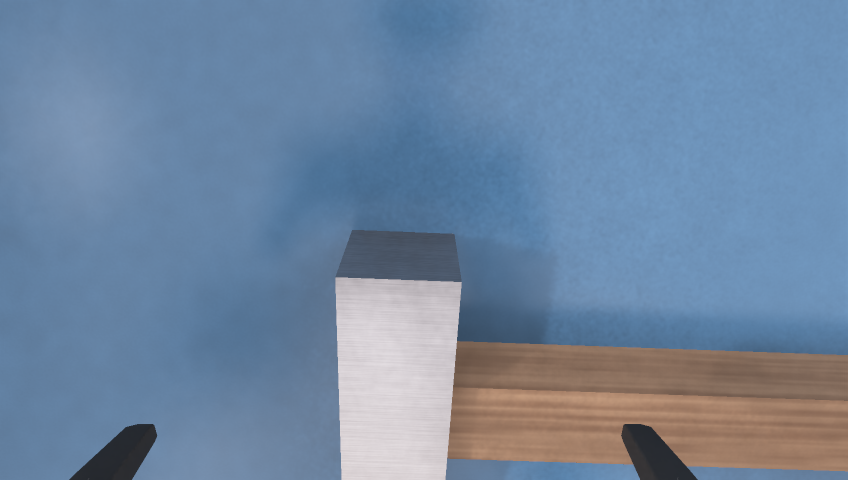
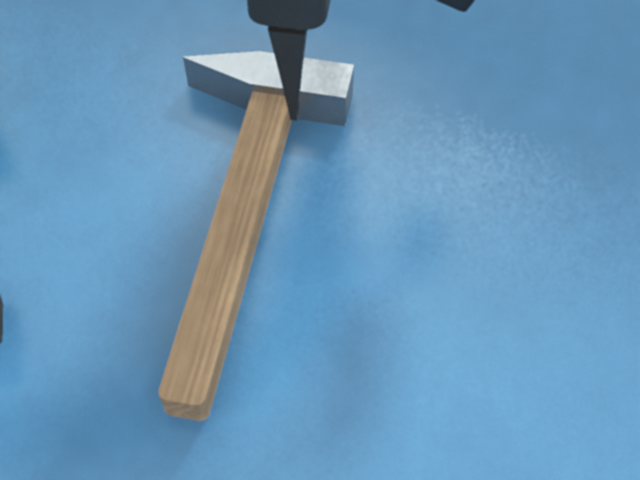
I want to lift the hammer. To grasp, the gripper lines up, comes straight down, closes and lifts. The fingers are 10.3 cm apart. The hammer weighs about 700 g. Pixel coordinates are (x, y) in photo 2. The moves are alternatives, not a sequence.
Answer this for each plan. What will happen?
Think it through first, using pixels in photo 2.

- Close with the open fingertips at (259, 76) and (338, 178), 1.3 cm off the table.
Way in: a finger hits the hammer at (258, 56).
Answer: A finger hits the hammer on the way in.

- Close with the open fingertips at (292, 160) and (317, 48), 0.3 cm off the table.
Way in: clear.
The fingers overlap it by 2.7 cm from their tips.
Width at the pads: 2.9 cm
Once gripped, the pads press on it head-on.
Weight: about 700 g
Center of mass: (277, 102), 2.2 cm horizontally from the middle of where it's gripped
The pads can hold that.
Answer: It's held firmly, and lifts cleanly.

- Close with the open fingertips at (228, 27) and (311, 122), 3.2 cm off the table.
Way in: clear.
Between the pads: nothing. They close 0.2 cm short of it.
Answer: The fingers miss it, and close on air.

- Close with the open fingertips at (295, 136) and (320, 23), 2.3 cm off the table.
Way in: clear.
The fingers overlap it by 0.7 cm from their tips.
Width at the pads: 2.9 cm
Once gripped, the pads press on it head-on.
Weight: about 700 g
Center of mass: (277, 102), 2.2 cm horizontally from the middle of where it's gripped
The pads can hold that.
Answer: It's held firmly, and lifts cleanly.
